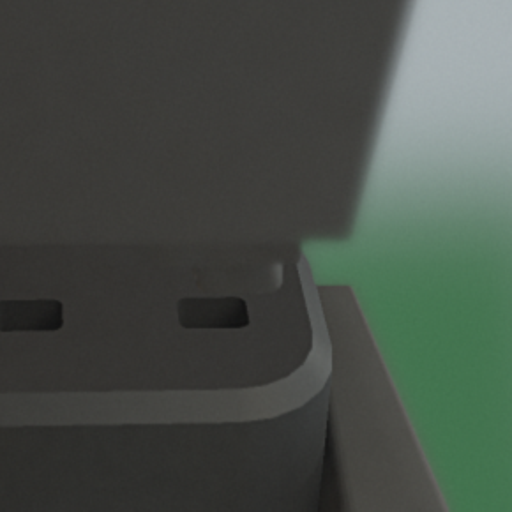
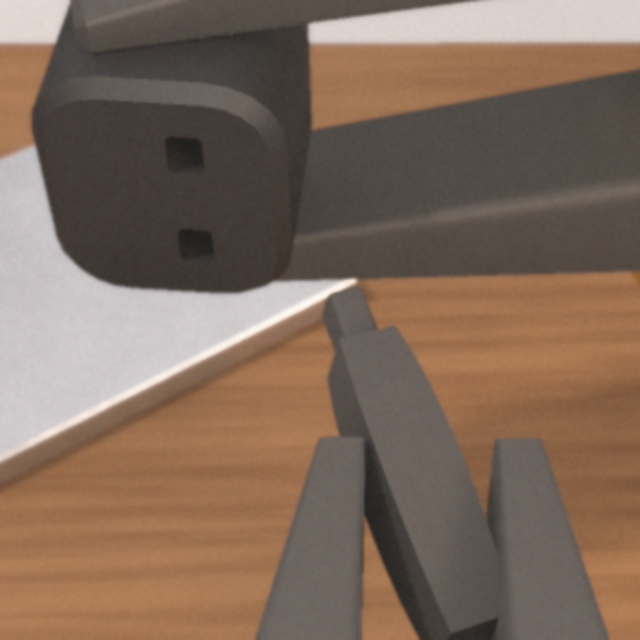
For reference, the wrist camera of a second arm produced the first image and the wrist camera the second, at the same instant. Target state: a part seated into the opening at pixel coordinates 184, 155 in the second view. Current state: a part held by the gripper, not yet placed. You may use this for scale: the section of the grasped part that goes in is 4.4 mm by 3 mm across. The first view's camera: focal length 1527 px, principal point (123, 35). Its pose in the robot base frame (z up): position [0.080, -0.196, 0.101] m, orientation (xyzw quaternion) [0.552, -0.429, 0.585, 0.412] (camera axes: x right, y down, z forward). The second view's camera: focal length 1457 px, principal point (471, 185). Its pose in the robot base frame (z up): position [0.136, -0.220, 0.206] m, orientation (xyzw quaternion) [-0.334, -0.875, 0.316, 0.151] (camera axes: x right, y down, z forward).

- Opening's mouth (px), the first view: (212, 312)
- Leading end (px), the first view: (240, 268)
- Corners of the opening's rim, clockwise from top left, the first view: (175, 297), (245, 296), (250, 327), (179, 328)
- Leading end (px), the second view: (341, 301)
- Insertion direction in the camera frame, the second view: [0.03, -0.72, 0.69]
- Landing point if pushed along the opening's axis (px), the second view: (357, 171)
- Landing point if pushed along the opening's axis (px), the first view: (226, 481)
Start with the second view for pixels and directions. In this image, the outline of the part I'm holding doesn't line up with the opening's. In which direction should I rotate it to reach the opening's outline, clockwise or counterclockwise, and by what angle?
Counterclockwise, 8°.
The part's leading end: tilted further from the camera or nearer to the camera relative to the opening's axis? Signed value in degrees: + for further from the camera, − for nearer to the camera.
-9
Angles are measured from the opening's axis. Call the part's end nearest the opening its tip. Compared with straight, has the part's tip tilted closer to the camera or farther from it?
Closer to the camera.
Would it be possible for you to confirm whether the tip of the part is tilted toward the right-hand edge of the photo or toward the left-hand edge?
It is tilted toward the left-hand edge.
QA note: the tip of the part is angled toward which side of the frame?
Left
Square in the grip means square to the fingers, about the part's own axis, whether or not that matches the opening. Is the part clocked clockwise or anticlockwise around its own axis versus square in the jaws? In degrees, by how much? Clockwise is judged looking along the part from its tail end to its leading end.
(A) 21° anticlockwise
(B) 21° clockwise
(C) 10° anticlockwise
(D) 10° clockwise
D
